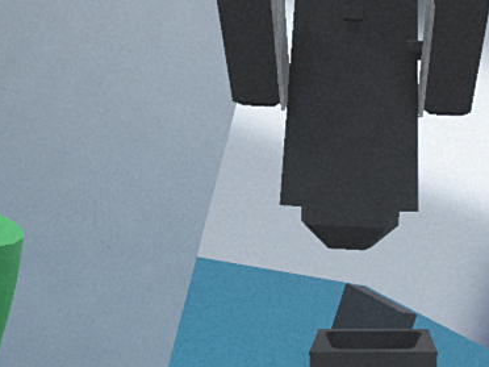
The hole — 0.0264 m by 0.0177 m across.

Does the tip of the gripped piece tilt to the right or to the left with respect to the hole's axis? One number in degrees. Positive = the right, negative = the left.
-2.7

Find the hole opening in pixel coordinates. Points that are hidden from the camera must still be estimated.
[373, 339]

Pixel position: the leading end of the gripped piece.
[347, 248]

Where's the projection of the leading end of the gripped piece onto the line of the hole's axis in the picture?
[373, 248]

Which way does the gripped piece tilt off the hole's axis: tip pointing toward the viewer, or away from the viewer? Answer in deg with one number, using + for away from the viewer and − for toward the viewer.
+0.1

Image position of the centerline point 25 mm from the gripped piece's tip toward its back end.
[351, 143]

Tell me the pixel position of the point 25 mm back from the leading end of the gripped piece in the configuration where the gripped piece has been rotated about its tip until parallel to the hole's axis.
[346, 143]

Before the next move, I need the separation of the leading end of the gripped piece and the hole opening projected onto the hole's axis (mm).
23.7 mm

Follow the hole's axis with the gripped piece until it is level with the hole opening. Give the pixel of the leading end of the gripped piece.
[348, 339]
